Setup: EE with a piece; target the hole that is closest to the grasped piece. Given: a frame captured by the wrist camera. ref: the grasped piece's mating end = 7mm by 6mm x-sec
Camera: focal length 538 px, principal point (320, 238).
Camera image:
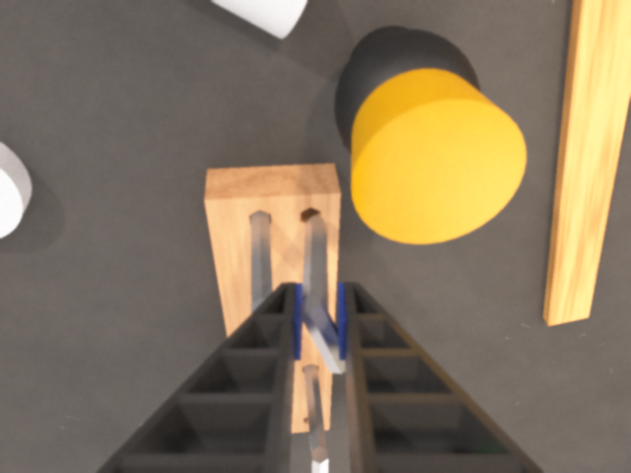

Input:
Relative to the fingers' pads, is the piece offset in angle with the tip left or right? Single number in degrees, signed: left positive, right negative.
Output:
0

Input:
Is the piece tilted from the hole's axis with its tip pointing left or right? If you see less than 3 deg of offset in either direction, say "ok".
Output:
right

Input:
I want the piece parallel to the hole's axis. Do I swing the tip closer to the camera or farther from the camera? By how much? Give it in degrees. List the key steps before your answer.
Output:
Tip at (316, 224)
50 mm back along its center line: (315, 316)
If it were straight, that would be at (334, 350)
The difference has a component of 30.9 px closer to the camera
At about 2.46 px/mm, that's 30.9 / 2.46 = 12.6 mm
Its back end leans asin(12.6 / 50) = 15° that way, so its tip points farther from the camera
=> 15 deg closer

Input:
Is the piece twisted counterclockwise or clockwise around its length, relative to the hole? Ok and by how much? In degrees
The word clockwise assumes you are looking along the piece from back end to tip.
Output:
23 deg counterclockwise
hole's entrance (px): (310, 216)
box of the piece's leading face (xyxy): [307, 216, 324, 231]
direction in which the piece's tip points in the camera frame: [0.00, -0.47, 0.88]
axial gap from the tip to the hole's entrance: 4.0 mm
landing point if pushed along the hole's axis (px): (315, 216)
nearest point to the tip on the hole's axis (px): (311, 224)
